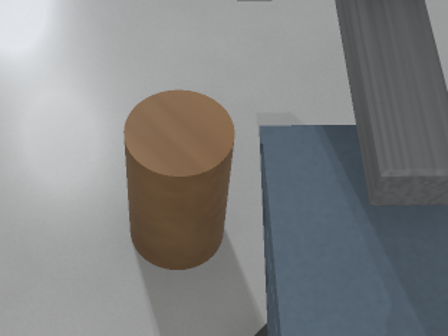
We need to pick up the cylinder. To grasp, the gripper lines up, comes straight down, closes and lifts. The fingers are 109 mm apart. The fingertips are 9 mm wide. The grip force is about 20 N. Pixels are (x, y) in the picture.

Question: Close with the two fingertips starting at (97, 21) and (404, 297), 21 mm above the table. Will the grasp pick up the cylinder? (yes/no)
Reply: no
